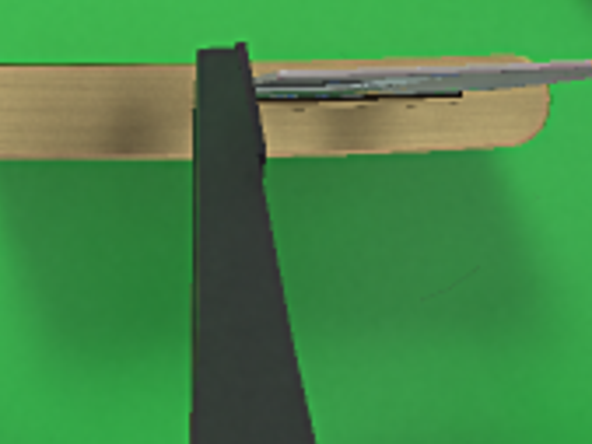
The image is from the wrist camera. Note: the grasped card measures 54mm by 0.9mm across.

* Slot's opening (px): [333, 98]
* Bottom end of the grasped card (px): [349, 93]
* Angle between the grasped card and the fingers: 39 degrees
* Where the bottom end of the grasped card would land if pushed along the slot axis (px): [322, 96]
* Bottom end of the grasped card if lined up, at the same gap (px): [361, 95]
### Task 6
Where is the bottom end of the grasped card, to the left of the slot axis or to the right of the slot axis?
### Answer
Left
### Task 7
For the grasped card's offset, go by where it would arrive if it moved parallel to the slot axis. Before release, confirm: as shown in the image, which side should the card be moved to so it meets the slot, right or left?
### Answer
Right
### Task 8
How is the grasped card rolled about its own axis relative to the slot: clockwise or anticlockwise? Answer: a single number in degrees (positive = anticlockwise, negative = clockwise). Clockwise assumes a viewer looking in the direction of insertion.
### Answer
0
